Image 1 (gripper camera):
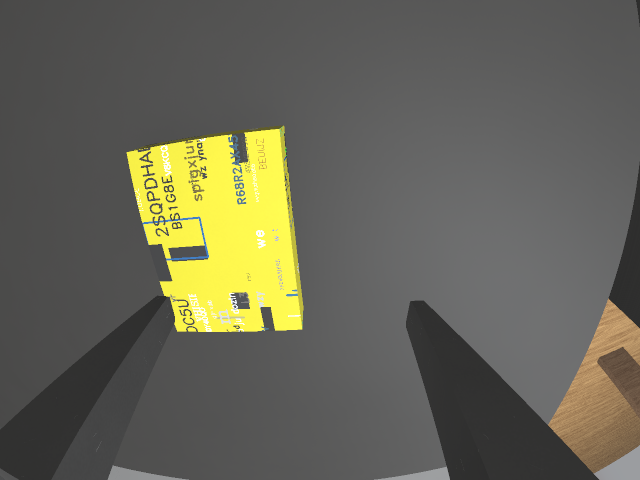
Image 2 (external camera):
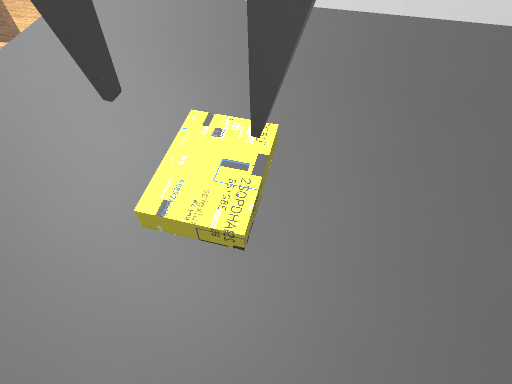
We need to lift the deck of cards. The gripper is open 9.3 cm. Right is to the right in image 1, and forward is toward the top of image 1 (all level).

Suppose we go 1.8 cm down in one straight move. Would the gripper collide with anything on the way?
Yes.
